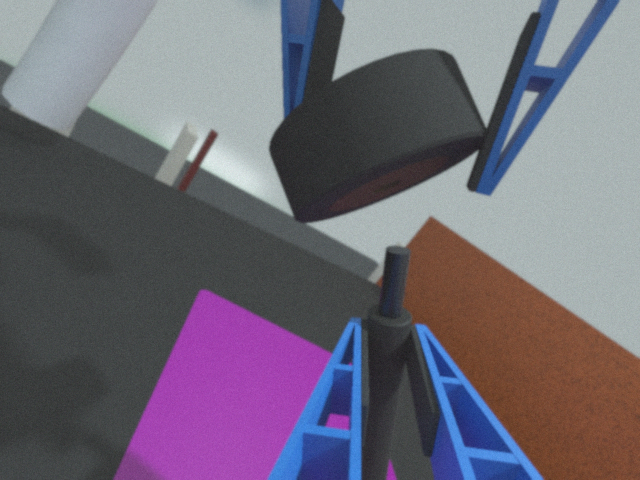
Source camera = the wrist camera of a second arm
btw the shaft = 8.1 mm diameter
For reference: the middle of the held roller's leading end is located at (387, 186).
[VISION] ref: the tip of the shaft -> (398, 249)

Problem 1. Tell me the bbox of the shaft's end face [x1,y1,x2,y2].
[385, 245, 410, 254]
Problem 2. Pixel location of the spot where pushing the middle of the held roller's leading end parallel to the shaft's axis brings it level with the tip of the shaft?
(379, 251)
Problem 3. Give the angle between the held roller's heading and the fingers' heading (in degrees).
40
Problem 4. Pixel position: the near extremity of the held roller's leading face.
(366, 173)
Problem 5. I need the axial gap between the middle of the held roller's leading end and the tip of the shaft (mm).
20.8
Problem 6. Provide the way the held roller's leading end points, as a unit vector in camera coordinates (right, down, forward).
[0.36, 0.93, -0.08]
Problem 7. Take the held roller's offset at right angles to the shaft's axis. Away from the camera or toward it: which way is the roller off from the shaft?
toward
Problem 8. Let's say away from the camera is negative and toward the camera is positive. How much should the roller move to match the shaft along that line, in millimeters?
-3.4 mm
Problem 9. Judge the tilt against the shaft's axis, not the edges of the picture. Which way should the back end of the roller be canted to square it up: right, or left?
It should be canted right.
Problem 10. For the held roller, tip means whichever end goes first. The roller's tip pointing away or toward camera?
toward
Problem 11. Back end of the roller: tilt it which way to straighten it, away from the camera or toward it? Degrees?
Toward the camera, 18°
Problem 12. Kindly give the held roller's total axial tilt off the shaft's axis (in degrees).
33
